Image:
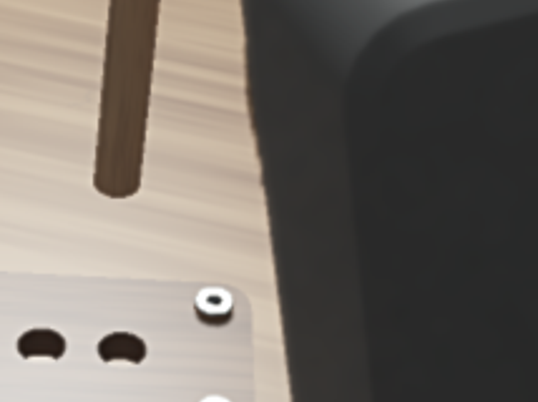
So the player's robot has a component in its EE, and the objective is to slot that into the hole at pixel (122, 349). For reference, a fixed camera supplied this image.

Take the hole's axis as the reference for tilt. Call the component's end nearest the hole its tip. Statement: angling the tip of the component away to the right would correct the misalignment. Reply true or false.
true
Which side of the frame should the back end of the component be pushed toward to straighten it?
Left
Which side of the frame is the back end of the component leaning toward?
Right
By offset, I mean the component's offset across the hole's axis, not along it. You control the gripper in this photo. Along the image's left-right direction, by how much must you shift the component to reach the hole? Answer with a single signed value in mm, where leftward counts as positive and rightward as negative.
-2.0 mm
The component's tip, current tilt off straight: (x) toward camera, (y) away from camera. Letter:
x
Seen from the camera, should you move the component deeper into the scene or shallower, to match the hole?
Shallower
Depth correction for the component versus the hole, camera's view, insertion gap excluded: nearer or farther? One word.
nearer
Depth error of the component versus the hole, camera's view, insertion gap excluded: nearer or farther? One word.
farther
